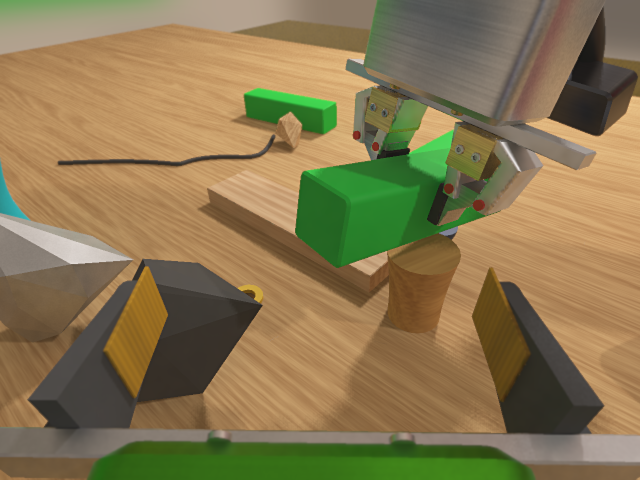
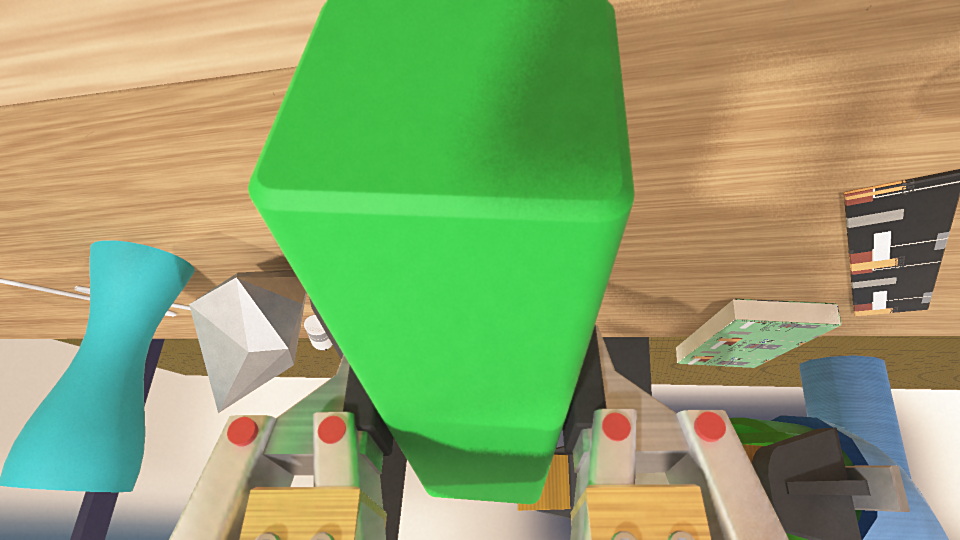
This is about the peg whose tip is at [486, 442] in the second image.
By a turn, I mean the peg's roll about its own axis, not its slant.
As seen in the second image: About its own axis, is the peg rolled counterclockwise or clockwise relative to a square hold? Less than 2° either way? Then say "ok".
Clockwise

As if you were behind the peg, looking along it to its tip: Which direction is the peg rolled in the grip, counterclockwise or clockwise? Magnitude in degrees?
Clockwise, 4°

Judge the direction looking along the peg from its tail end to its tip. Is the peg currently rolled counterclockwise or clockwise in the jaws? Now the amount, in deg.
Clockwise, 4°
